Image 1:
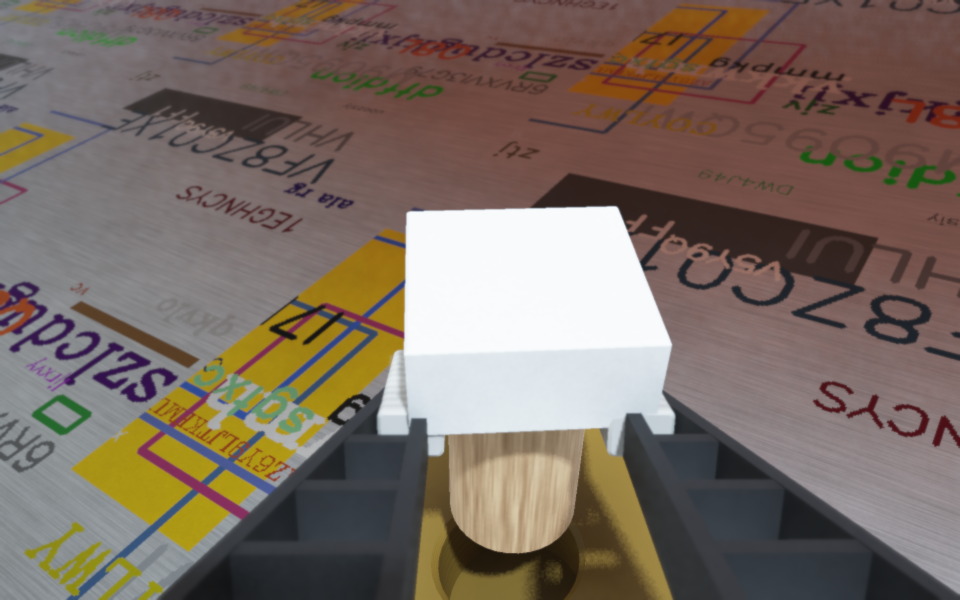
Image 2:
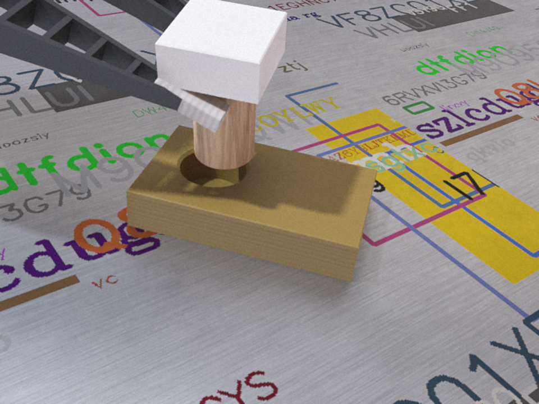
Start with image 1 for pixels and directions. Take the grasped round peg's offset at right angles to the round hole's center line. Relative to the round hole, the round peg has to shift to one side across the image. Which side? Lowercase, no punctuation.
left
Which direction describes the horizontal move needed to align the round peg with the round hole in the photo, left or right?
Left
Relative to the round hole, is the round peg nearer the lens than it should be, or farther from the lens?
Farther
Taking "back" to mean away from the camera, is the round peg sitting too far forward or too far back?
too far back
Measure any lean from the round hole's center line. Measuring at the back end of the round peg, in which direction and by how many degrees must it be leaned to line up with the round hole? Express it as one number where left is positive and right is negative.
+8°
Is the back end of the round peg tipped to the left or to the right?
right
